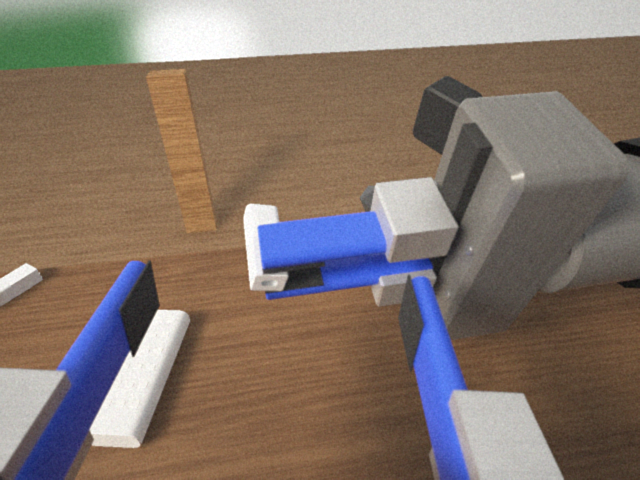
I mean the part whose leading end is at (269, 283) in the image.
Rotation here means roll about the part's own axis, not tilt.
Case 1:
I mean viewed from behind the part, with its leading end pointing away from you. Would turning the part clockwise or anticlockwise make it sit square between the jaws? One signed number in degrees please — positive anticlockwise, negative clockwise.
-15.8

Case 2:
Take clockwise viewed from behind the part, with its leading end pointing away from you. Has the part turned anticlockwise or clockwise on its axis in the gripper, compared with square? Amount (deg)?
Anticlockwise, 15.8 deg

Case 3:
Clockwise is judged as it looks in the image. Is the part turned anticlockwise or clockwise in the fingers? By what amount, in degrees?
Clockwise, 15.8 deg
